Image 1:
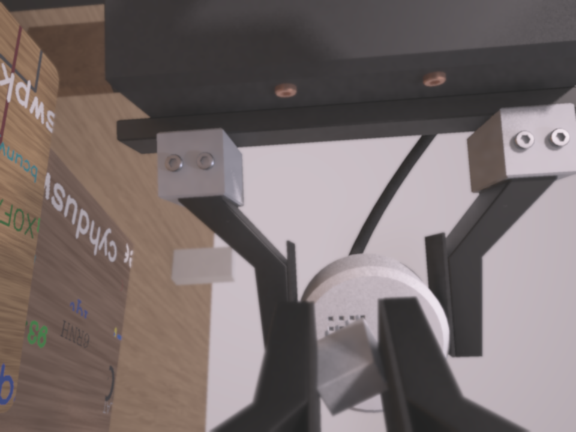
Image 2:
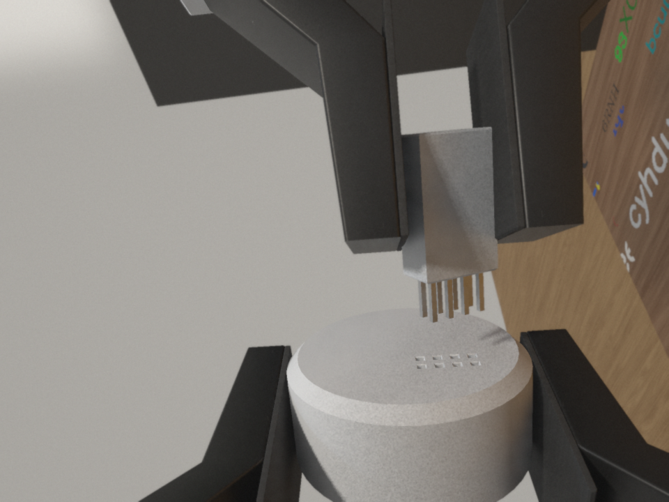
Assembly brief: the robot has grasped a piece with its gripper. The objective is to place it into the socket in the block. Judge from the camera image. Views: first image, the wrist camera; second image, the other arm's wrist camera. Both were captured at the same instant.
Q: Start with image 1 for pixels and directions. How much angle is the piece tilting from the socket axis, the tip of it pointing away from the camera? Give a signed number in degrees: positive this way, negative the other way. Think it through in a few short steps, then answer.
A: Tip at (344, 329)
20 mm back along its center line: (350, 375)
If it were straight, that would be at (350, 370)
The difference has a component of 5.0 px farther from the camera
At about 5.26 px/mm, that's 5.0 / 5.26 = 1.0 mm
Its tail end leans asin(1.0 / 20) = 3° that way, so its tip points closer to the camera
Answer: -3
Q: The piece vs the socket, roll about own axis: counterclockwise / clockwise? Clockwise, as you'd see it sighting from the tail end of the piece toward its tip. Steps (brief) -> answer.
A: Across its tip, its midline runs from (328, 337) to (361, 320)
Matched to the socket, that would run from (326, 329) to (363, 328)
So it's rolled about 26° counterclockwise
Answer: counterclockwise
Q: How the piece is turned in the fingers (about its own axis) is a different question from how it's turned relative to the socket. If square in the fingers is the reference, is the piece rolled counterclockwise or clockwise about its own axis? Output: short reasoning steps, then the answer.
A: Across its tip, its midline runs from (328, 337) to (361, 320)
Square in the fingers, that would run from (326, 329) to (363, 328)
So it's rolled about 26° counterclockwise
Answer: counterclockwise
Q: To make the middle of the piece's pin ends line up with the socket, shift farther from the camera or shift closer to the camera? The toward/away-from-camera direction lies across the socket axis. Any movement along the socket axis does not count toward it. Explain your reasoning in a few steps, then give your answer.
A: Image 1: tip at (344, 329), socket at (346, 323)
Image 2: tip at (452, 313), socket at (447, 360)
Let g be the gap along the axis, d the offset away from image 1's camera, and s the offset to the right in image 1
s ≈ -0.6 mm
In image 1 it looks 1.1 mm out along the axis: 0.35 g + 0.94 d + 0.01 s = 1.1
In image 2 it looks 6.5 mm out along the axis: 0.9 g + 0.44 d - 0.09 s = 6.5
Solving: g = 8.1 mm, d = -1.8 mm
Answer: farther
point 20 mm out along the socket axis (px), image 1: (352, 360)
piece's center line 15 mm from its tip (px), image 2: (447, 206)
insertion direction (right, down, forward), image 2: [0.09, 0.96, 0.25]
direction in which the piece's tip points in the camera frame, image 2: [0.09, 0.97, 0.21]
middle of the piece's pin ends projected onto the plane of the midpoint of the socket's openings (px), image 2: (454, 366)
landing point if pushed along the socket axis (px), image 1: (343, 316)
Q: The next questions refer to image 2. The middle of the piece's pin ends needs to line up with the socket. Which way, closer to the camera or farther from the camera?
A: farther
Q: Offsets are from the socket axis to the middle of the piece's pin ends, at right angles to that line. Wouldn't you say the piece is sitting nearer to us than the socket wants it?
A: Yes
